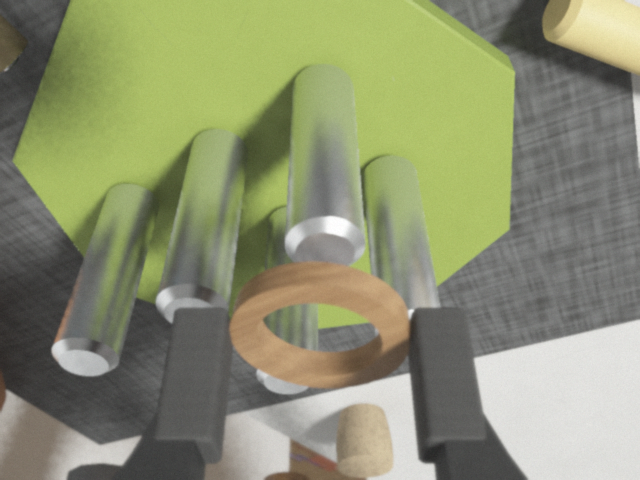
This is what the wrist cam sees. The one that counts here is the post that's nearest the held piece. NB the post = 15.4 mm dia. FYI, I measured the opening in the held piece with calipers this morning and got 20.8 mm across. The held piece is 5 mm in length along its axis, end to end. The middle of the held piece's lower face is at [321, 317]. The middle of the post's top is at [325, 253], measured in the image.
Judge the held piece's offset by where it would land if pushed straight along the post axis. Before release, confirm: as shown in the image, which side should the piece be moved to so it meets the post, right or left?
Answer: Right
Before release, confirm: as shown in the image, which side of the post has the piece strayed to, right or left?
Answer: Left
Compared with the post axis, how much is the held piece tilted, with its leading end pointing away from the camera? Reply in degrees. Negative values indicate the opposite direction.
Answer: 0
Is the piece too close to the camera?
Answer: Yes.
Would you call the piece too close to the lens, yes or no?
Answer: Yes
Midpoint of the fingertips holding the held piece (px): [320, 322]
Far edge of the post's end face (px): [325, 272]
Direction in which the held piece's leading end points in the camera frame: [0.09, -0.72, 0.68]
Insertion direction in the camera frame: [0.00, -0.73, 0.69]
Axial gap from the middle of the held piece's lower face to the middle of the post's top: 16 mm
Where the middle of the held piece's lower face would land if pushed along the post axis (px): [321, 249]
